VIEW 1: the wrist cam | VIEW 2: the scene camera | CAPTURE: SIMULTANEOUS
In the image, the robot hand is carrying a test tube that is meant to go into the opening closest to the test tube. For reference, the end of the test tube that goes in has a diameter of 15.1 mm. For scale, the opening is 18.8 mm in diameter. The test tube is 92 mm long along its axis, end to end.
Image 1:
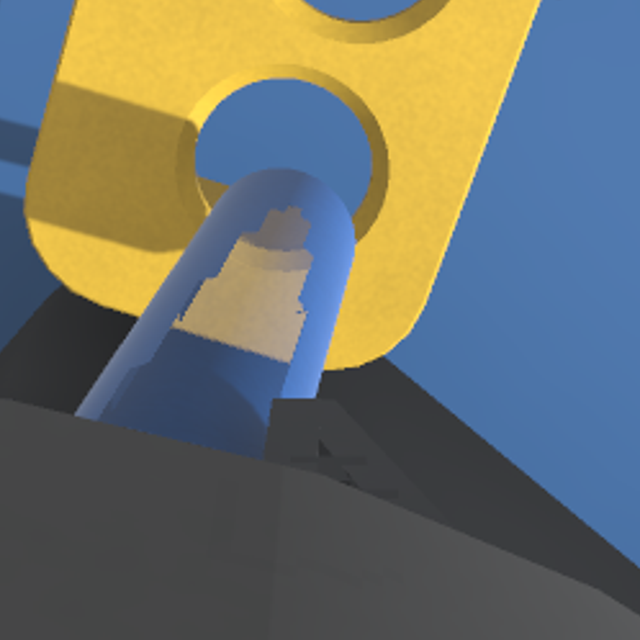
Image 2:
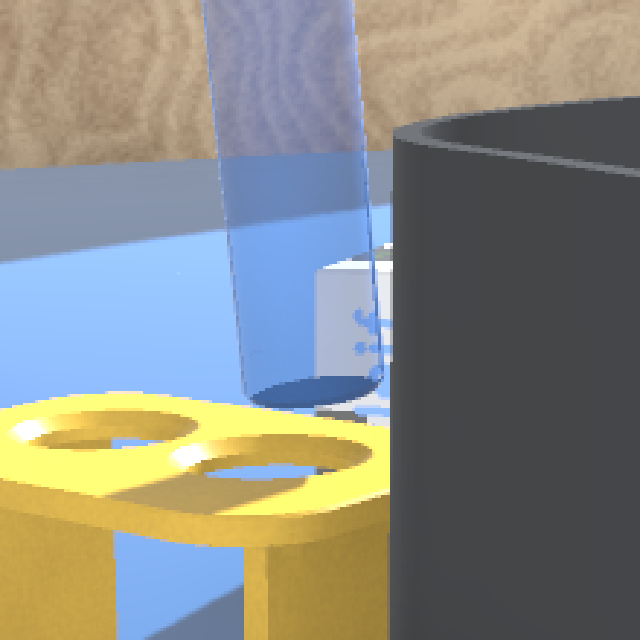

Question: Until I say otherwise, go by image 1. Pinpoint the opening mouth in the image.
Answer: (282, 170)

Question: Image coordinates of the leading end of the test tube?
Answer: (282, 239)

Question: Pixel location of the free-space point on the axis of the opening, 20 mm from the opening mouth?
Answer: (274, 229)

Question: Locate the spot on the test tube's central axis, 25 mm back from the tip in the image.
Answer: (249, 310)

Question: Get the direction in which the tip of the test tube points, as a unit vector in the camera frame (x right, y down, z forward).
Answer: [0.07, -0.33, 0.94]

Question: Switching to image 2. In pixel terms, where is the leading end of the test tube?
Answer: (314, 392)

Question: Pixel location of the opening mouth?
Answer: (269, 455)

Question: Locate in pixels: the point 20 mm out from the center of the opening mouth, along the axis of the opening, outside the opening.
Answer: (268, 273)

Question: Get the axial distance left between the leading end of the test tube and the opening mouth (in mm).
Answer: 7.3 mm

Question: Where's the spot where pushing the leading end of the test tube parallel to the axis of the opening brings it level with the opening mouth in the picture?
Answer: (314, 458)

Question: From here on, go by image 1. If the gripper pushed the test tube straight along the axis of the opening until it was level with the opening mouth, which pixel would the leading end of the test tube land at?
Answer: (284, 217)

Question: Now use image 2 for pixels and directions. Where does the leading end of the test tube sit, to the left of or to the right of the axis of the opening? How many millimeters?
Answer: Right, 4.8 mm

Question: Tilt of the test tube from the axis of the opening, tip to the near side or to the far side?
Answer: Far side

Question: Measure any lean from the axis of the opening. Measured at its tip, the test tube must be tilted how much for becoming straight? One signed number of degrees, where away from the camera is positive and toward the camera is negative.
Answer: -2°

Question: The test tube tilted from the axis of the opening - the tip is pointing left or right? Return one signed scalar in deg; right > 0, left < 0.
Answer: 5

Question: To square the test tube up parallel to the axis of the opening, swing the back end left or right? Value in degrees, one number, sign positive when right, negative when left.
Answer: 5

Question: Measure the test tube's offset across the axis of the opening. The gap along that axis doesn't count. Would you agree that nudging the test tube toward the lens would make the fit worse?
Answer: Yes

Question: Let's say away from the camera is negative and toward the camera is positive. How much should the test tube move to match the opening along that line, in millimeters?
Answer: -1.8 mm

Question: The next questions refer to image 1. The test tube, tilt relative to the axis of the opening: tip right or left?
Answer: Right

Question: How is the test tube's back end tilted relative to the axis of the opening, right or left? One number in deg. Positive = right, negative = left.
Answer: -5
